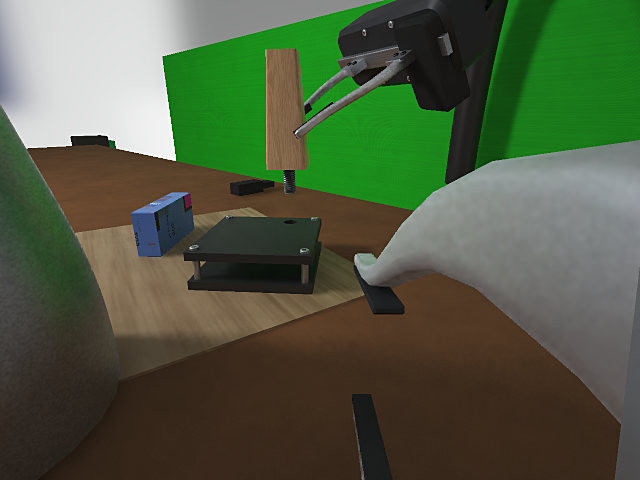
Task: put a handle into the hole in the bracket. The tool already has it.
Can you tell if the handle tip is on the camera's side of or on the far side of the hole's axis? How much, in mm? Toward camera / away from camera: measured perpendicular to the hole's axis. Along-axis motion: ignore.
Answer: Hard to tell from this view: probably between 7.0 mm to the camera's side and 6.0 mm to the far side. A closer look or another angle would help.
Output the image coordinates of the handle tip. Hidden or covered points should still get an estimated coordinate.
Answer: (290, 192)
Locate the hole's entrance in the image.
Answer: (290, 222)
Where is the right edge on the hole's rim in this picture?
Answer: (297, 221)
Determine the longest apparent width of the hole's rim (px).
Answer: 13 px
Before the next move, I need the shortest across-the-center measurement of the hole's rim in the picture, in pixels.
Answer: 4 px
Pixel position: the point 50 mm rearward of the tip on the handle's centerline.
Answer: (286, 129)
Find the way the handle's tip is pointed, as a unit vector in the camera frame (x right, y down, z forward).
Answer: [0.02, 0.93, 0.37]
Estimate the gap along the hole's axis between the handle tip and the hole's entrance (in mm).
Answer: 23.9 mm
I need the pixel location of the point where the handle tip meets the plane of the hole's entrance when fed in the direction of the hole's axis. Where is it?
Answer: (290, 220)
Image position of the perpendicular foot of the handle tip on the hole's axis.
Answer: (289, 193)
